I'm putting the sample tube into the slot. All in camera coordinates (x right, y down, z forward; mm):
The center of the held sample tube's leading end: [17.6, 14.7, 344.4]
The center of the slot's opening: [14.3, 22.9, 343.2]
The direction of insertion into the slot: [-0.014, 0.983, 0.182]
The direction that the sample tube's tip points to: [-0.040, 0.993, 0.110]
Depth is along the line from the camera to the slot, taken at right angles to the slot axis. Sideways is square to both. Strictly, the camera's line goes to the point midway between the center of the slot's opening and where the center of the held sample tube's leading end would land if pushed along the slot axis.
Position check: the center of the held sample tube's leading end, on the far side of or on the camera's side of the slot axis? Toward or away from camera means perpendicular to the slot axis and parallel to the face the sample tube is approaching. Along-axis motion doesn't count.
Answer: far side
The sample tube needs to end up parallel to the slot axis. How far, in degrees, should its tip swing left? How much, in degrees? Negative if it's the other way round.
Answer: -1
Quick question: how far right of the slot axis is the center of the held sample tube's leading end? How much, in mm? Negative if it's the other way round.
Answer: +3.1
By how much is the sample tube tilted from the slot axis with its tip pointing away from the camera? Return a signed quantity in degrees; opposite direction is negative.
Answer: -4
